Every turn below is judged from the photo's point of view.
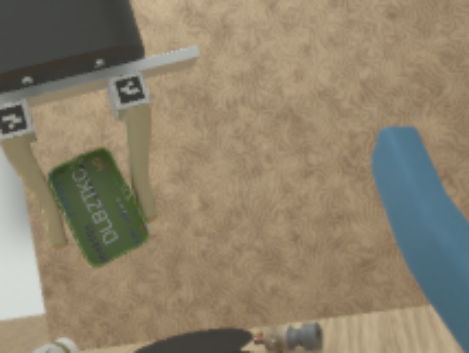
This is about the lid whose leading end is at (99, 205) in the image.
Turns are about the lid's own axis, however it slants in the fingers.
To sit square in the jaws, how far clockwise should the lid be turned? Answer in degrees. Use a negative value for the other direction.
11
